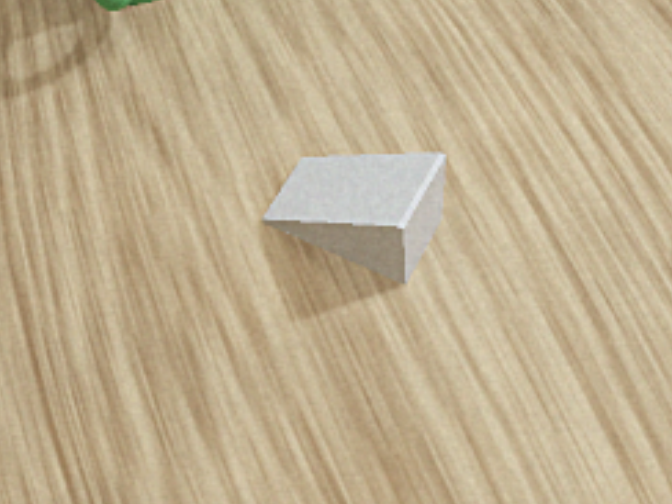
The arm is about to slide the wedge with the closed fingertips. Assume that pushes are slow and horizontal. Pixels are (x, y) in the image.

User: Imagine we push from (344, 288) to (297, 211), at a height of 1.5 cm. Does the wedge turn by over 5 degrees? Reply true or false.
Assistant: true

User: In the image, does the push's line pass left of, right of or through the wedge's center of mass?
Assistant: Left of it

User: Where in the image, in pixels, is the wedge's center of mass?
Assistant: (370, 209)
